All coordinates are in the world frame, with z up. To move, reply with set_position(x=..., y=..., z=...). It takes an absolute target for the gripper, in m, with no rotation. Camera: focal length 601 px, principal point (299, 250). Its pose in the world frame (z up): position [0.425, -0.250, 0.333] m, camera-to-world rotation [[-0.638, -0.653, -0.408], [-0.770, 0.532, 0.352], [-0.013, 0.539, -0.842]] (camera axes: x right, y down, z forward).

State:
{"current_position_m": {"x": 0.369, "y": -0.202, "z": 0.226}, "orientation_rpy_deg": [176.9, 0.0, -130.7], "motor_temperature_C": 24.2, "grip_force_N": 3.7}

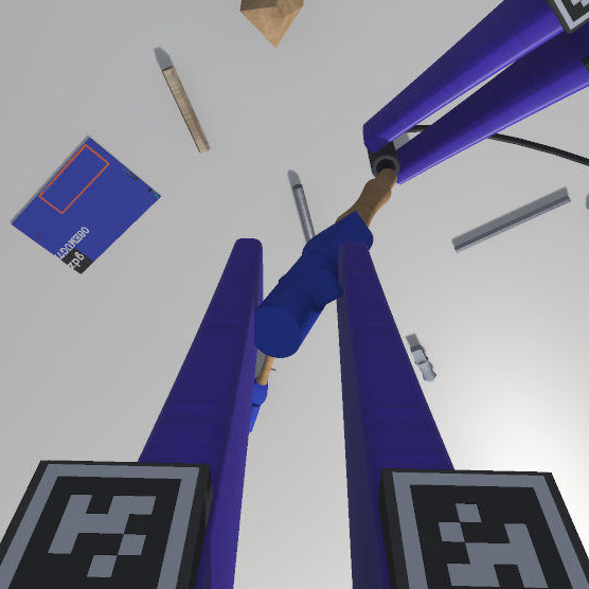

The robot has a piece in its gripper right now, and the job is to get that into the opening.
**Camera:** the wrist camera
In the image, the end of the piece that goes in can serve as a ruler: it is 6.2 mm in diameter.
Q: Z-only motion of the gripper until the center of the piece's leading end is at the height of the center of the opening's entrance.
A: set_position(x=0.369, y=-0.202, z=0.215)
